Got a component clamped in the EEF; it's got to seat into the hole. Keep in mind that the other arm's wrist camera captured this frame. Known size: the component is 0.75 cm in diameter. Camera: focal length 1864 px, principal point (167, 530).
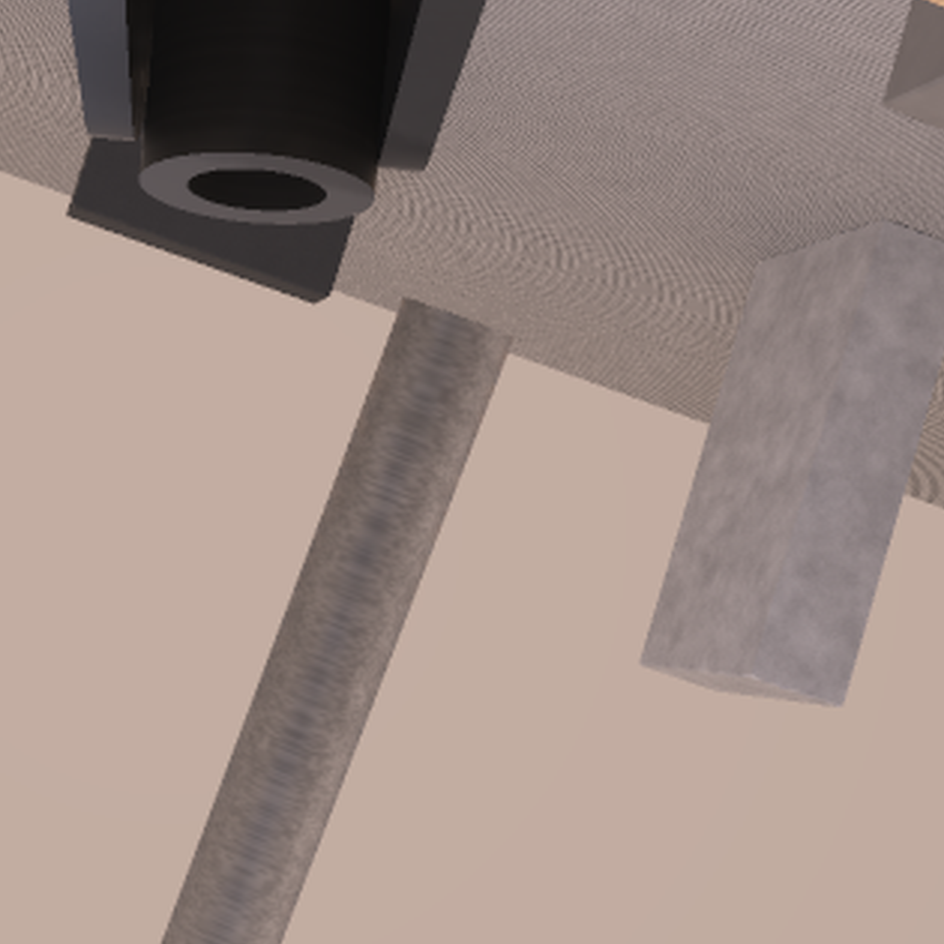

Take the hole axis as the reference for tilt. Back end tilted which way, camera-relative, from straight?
Away from the camera.
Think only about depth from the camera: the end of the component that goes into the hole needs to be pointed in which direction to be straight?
Away from the camera
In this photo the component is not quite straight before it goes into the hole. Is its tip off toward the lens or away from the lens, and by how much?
Toward the lens, 12°
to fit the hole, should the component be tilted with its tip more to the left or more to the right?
left
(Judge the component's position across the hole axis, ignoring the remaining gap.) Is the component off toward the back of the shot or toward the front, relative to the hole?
Toward the back
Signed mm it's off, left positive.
-14 mm
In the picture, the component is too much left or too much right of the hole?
Too much right
